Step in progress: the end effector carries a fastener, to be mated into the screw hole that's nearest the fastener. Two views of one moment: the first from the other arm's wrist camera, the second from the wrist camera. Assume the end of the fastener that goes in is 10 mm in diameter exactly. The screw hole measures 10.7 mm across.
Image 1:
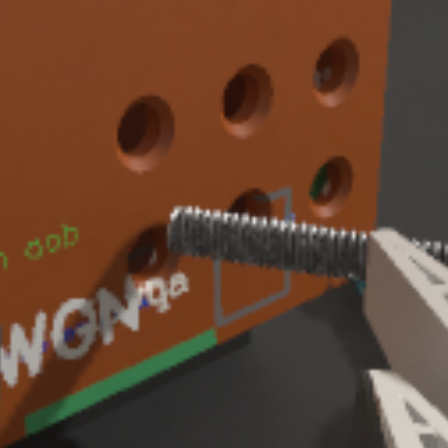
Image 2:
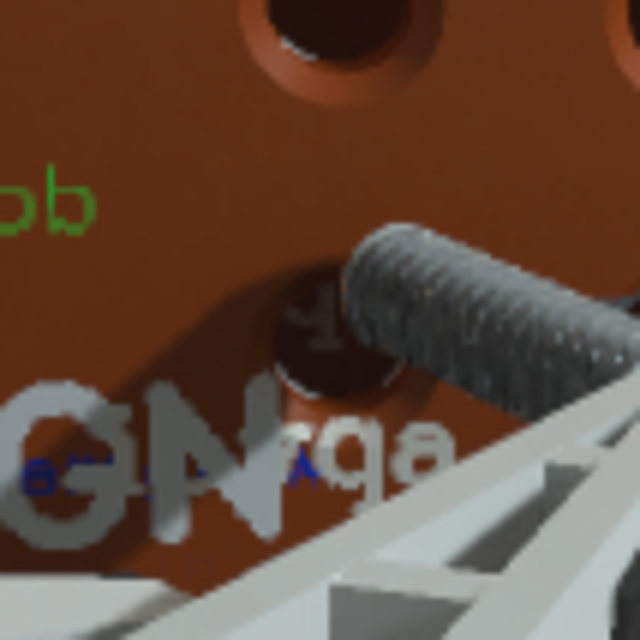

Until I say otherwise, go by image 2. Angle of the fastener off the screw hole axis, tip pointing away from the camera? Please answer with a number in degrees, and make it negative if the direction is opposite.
-10

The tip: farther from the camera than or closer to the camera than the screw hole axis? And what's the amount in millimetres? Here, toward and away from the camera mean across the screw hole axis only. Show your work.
Image 2: tip at (392, 284), screw hole at (345, 358)
Image 1: tip at (174, 229), screw hole at (153, 259)
Let g be the gap along the axis, d the offset away from image 2's camera, and s the offset to the right in image 2
s ≈ 5.0 mm
In image 2 it looks -4.4 mm out along the axis: 0.32 g + 0.95 d - 0.04 s = -4.4
In image 1 it looks 1.1 mm out along the axis: 0.7 g + 0.6 d + 0.39 s = 1.1
Solving: g = 3.6 mm, d = -5.6 mm
Answer: Closer, 5.6 mm

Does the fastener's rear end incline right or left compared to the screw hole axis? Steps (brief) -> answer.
Tip at (392, 284)
20 mm back along its center line: (556, 359)
If it were straight, that would be at (424, 369)
The difference has a component of 129.9 px right
At about 14.63 px/mm, that's 129.9 / 14.63 = 8.9 mm
Its rear end leans asin(8.9 / 20) = 26° that way, so its tip points left
Answer: Right
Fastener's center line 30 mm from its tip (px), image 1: (317, 251)
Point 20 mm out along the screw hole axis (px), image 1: (217, 292)
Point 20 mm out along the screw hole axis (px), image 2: (372, 448)
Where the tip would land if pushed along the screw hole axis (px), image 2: (387, 271)
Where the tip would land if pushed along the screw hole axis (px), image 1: (163, 224)

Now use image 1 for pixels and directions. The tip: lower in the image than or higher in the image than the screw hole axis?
Higher

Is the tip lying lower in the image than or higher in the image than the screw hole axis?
Higher

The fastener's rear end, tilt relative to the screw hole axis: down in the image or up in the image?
Up
